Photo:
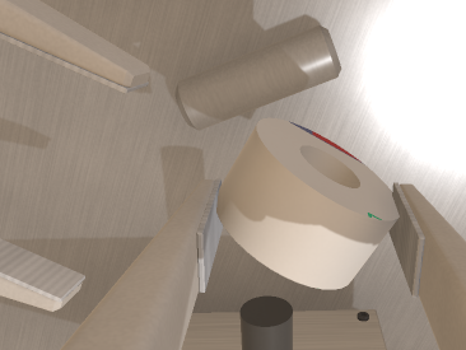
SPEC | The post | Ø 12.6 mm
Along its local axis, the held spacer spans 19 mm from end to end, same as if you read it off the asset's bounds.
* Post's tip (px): (266, 310)
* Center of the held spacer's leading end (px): (285, 234)
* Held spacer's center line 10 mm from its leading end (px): (308, 199)
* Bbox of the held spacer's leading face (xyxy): [213, 185, 352, 290]
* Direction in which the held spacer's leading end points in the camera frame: [-0.51, 0.78, 0.38]
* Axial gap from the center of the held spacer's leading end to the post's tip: 19.7 mm
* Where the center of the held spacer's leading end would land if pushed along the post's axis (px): (286, 306)
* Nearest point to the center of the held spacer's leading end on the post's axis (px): (264, 238)
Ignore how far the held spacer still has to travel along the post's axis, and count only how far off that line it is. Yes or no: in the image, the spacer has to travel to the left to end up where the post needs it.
Yes
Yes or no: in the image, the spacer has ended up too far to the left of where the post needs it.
No
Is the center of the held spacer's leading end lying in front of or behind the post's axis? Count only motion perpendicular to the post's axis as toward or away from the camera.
Behind
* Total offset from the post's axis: 5.0 mm
